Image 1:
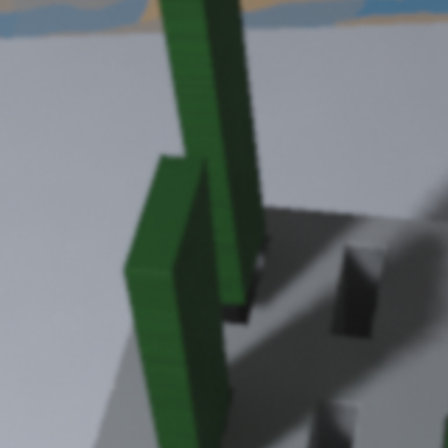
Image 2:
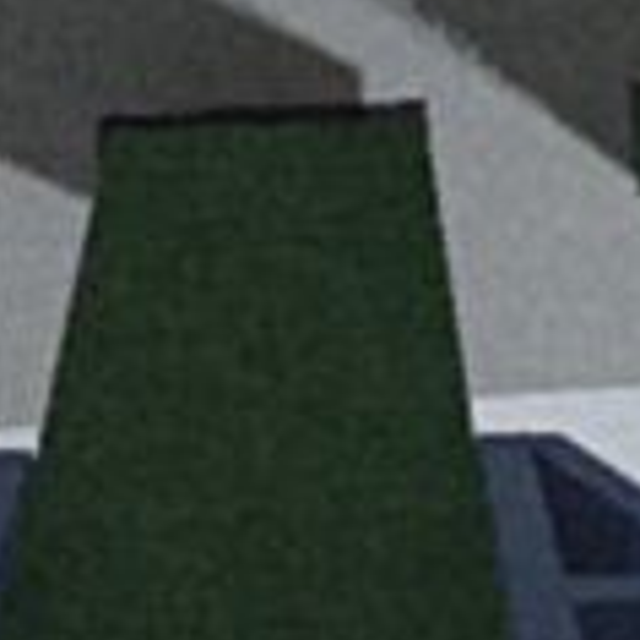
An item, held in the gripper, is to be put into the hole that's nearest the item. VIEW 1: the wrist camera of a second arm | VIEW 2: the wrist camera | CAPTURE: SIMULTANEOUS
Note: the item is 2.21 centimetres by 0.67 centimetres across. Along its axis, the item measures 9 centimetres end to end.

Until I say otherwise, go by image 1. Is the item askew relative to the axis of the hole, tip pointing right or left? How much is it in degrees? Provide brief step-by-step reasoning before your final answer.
Tip at (238, 264)
50 mm back along its center line: (204, 18)
If it were straight, that would be at (220, 39)
The difference has a component of 14.9 px left
At about 6.45 px/mm, that's 14.9 / 6.45 = 2.3 mm
Its tail end leans asin(2.3 / 50) = 3° that way, so its tip points right
Answer: 3° right
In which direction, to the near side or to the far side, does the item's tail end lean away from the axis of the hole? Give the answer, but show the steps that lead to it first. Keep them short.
If it were straight, the item would be seen about 43° from end-on
It's seen about 51° from end-on
Its tail end leans 51 - 43 = 8° to the far side, so its tip points to the near side
Answer: far side
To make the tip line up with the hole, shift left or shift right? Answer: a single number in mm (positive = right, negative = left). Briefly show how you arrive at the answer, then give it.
Tip at (238, 264), hole at (239, 277)
Gap along the axis ≈ 3.4 mm
Pushed straight in, it lands at (239, 277)
Its miss has a component of 0.2 px left
Scale that way ≈ 5.22 px/mm
Offset = 0.2 / 5.22 = 0.0 mm
Answer: 0.0
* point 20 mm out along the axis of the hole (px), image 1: (233, 200)
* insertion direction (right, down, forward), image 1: [0.07, 0.56, 0.83]
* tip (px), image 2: (269, 171)
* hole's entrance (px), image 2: (264, 161)
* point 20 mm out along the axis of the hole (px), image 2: (294, 221)
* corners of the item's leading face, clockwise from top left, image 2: (107, 129), (427, 118), (429, 212), (112, 222)
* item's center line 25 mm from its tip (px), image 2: (265, 283)
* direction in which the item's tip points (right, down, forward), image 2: [-0.02, -0.20, 0.98]
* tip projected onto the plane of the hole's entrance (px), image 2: (264, 161)
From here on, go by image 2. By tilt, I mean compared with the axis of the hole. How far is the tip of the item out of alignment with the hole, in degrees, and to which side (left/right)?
6 degrees, right
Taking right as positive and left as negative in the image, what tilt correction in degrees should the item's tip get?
-6°
